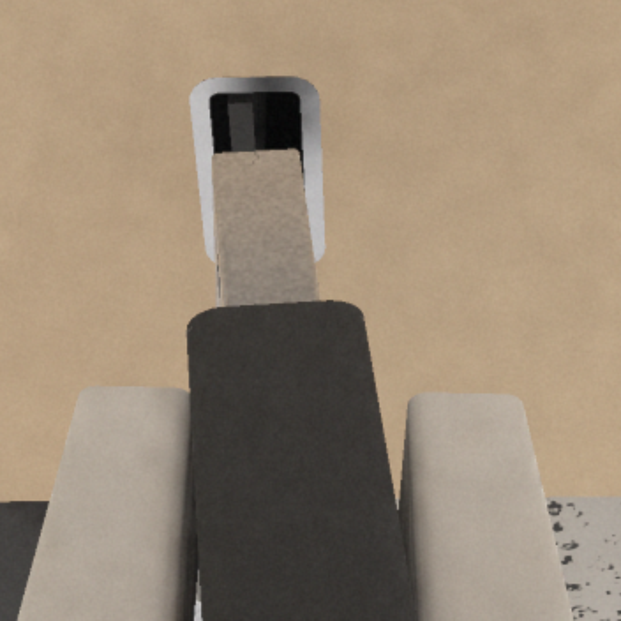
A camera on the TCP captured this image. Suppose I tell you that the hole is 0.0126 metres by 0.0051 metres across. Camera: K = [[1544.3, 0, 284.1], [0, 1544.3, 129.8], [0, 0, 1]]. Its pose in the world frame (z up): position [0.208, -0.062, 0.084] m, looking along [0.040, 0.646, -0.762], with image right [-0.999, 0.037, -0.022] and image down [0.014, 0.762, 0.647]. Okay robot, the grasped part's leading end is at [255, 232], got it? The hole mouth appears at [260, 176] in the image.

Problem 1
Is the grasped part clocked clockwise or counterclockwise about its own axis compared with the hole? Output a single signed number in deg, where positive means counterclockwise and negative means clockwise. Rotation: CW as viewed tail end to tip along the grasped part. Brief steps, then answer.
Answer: Across its tip, its midline runs from [213, 235] to [297, 230]
Matched to the hole, that would run from [213, 236] to [297, 228]
So it's rolled about 3° clockwise
Final answer: -3
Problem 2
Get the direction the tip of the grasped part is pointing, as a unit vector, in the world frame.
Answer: [0.11, 0.00, -0.99]
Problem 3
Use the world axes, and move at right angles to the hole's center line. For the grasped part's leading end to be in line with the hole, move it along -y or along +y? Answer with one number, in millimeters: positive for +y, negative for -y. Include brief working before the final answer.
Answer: Move right ≈ 0.1 mm, along [-1.00, 0.09, 0.00]
Move to the far side ≈ 1.7 mm, along [0.09, 1.00, 0.00]
y: 0.1 × 0.09 + 1.7 × 1.0 = 1.7 mm
Final answer: +1.7
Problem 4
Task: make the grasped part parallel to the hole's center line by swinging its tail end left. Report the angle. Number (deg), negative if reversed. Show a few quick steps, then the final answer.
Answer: Tip at [255, 232]
20 mm back along its center line: [289, 551]
If it were straight, that would be at [239, 552]
The difference has a component of 50.5 px right
At about 22.93 px/mm, that's 50.5 / 22.93 = 2.2 mm
Its tail end leans asin(2.2 / 20) = 6° that way, so its tip points left
Final answer: +6
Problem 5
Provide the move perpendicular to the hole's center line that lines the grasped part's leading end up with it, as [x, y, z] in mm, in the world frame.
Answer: [0.1, 1.7, 0.0]
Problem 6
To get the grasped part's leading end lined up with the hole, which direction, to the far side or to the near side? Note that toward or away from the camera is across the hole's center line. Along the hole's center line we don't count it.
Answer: far side
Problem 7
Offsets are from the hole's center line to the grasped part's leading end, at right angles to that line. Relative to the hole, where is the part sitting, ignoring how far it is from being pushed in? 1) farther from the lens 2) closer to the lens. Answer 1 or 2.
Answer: 2
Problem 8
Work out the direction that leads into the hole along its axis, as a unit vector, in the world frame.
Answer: [0.00, 0.00, -1.00]
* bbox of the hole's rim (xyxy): [207, 90, 307, 255]
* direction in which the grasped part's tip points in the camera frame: [-0.09, -0.64, 0.76]
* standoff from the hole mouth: 6.3 mm
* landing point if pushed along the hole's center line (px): [259, 154]
